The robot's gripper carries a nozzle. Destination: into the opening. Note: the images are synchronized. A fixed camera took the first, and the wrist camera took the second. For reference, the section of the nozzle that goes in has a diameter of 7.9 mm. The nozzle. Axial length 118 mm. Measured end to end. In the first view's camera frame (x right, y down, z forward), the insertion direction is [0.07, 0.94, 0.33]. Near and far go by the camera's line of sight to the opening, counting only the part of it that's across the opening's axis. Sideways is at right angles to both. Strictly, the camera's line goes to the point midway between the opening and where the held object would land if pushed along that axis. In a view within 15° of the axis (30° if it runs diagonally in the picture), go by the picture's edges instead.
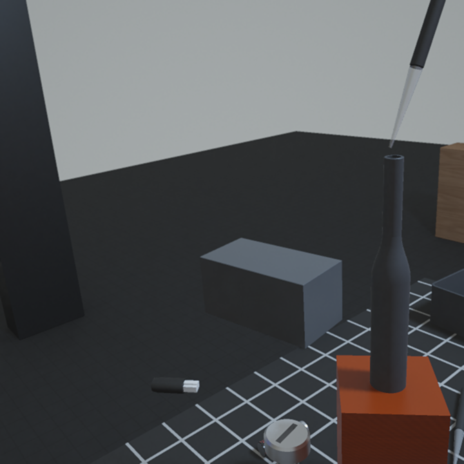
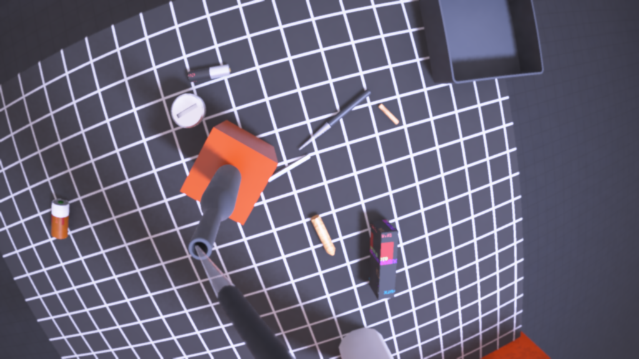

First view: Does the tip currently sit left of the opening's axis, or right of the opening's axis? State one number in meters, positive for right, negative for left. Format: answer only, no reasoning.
-0.002
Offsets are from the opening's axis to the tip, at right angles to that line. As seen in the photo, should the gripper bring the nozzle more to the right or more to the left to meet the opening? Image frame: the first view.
It should bring it more to the right.
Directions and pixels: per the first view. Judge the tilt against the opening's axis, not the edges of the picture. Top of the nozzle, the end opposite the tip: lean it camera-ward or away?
Camera-ward
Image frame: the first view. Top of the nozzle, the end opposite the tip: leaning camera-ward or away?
Away
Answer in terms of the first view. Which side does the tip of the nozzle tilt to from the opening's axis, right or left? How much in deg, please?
16° left
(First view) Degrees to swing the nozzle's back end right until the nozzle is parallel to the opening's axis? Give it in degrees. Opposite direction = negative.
-16
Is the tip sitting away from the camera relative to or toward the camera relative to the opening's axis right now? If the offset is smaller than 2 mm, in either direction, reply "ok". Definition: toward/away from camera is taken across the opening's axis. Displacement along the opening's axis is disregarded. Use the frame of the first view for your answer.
away
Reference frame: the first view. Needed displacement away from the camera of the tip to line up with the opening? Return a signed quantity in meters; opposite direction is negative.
-0.003
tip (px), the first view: [390, 147]
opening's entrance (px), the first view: [393, 156]
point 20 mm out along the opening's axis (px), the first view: [394, 123]
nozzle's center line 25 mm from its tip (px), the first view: [403, 107]
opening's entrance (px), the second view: [199, 249]
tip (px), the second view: [196, 246]
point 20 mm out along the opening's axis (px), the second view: [192, 267]
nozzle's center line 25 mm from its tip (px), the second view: [210, 268]
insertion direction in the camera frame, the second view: [-0.16, -0.22, 0.96]
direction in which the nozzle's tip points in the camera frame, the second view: [-0.52, -0.17, 0.84]
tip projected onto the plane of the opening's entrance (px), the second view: [198, 242]
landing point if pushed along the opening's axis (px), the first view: [389, 155]
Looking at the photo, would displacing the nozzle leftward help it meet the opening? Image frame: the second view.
No
